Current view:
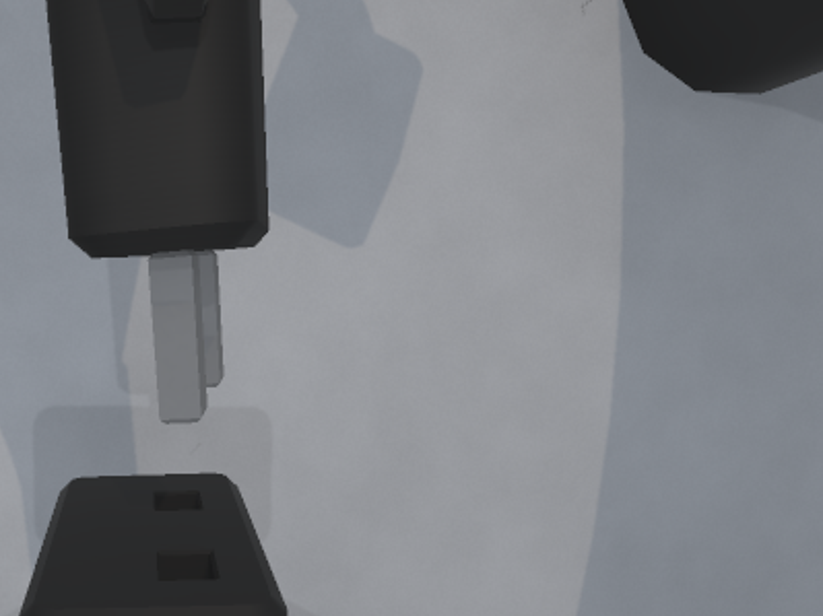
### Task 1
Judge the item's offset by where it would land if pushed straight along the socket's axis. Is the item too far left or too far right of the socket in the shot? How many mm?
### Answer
Right, 2 mm
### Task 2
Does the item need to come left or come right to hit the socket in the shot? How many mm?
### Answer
Left, 2 mm
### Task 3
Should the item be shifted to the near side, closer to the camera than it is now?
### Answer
Yes
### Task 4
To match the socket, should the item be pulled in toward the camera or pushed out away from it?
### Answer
Pulled in
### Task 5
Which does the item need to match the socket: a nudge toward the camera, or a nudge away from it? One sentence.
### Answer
It needs a nudge toward the camera.
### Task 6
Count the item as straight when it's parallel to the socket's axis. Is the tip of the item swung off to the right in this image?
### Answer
Yes.
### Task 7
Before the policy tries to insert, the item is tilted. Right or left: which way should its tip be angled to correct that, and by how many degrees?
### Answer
Left, 3 degrees
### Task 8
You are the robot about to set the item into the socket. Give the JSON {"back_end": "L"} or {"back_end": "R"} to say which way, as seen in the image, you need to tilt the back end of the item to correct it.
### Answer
{"back_end": "R"}
